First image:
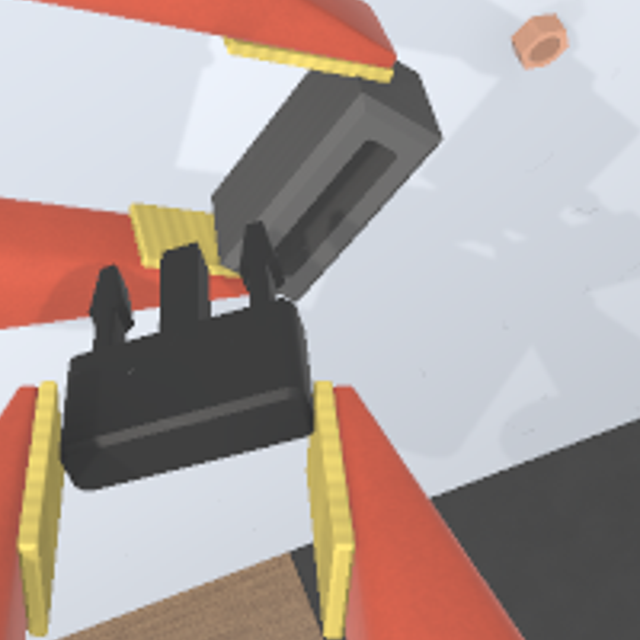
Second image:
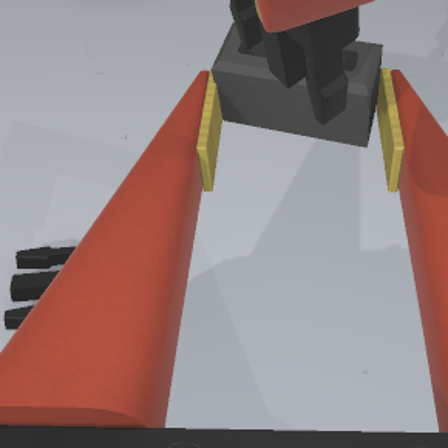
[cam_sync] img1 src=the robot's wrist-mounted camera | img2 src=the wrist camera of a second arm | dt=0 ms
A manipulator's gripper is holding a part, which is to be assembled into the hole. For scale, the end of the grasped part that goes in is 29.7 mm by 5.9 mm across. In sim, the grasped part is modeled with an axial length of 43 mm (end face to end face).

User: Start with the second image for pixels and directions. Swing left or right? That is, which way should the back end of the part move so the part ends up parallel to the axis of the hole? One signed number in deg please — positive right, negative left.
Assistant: 3

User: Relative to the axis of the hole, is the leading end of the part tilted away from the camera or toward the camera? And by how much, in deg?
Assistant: 4° away

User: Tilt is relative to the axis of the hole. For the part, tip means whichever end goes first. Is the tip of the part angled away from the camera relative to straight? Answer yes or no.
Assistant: yes

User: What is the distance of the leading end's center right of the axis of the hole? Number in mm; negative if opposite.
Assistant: -1.8

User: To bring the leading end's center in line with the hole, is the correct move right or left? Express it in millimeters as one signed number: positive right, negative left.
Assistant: 1.8

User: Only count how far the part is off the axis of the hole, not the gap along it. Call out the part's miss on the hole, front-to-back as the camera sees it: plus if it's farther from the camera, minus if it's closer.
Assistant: -27.6 mm

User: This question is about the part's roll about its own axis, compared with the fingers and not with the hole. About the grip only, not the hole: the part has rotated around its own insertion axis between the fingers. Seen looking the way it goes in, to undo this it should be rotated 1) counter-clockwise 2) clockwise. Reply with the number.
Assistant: 2

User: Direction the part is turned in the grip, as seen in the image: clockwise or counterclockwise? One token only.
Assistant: counterclockwise

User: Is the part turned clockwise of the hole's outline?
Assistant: Yes.
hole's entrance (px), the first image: (327, 211)
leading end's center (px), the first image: (185, 260)
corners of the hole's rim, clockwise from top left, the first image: (368, 137), (399, 155), (291, 279), (260, 264)
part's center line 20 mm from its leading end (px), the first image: (185, 337)
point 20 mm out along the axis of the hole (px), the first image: (344, 283)
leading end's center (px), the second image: (290, 73)
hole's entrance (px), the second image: (297, 52)
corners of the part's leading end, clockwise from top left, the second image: (240, 42), (263, 27), (347, 107), (322, 125)
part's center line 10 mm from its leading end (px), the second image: (285, 40)
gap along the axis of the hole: 23.7 mm
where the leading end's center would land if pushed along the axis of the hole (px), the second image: (296, 142)
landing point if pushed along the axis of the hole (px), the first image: (177, 174)
